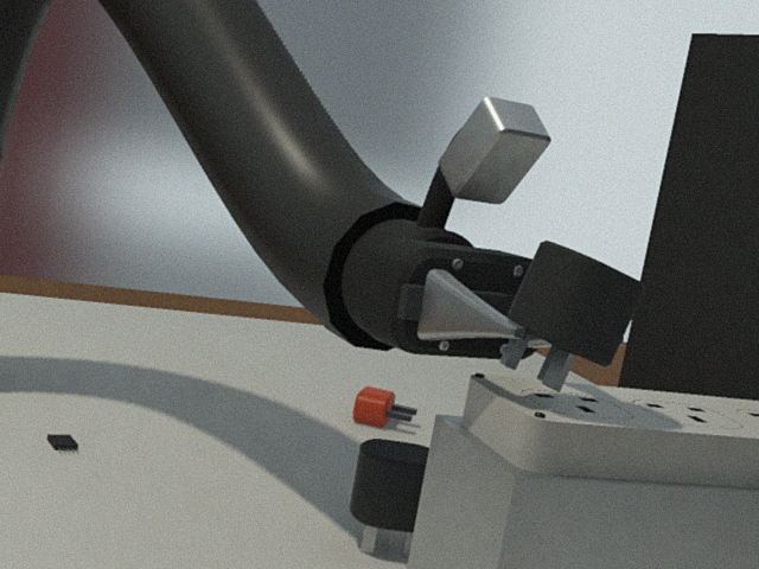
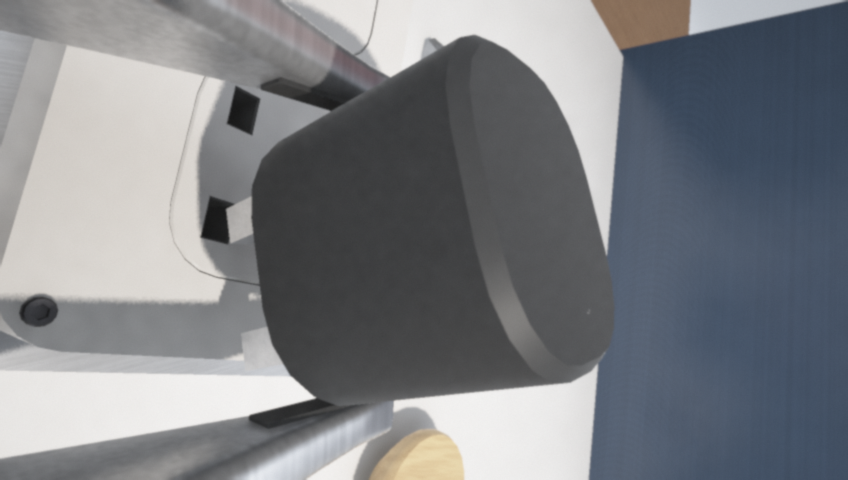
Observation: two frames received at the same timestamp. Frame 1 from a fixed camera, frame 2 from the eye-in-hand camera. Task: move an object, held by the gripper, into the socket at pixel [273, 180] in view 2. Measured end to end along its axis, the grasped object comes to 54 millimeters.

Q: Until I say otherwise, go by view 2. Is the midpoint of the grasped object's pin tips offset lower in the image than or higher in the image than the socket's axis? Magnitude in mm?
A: 20.8 mm lower
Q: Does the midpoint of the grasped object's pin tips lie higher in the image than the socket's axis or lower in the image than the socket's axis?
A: Lower
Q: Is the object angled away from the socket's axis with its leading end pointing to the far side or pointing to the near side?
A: Near side
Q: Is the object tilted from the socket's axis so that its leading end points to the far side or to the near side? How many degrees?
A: 3° to the near side
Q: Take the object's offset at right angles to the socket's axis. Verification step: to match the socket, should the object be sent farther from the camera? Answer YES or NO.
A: YES
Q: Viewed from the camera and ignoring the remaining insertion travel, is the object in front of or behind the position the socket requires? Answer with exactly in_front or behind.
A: in_front
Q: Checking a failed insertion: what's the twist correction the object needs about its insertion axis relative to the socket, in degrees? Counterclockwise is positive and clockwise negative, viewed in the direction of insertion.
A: -11°
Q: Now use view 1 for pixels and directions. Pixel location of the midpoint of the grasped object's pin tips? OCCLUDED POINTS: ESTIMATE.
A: [539, 382]
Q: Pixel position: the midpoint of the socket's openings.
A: [577, 404]
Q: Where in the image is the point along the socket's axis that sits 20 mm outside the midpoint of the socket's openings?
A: [586, 358]
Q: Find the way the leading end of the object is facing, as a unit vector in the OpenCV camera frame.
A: [-0.41, 0.91, 0.04]
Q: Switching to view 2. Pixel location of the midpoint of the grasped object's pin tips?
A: [287, 286]
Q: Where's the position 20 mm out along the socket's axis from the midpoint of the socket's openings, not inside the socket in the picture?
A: [340, 173]
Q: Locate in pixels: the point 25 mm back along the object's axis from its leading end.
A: [385, 255]
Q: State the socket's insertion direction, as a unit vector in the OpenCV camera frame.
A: [-0.79, -0.01, 0.61]
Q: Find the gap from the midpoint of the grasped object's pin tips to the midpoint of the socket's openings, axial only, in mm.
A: 8.4
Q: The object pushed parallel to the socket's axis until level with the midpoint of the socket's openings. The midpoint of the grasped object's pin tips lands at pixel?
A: [261, 283]
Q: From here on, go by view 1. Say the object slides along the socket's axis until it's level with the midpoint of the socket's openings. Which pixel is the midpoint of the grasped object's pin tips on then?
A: [535, 401]
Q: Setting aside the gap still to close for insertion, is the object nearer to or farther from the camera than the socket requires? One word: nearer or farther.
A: nearer
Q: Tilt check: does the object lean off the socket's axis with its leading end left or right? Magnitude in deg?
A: 13° left
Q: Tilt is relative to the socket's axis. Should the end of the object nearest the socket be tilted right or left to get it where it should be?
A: right
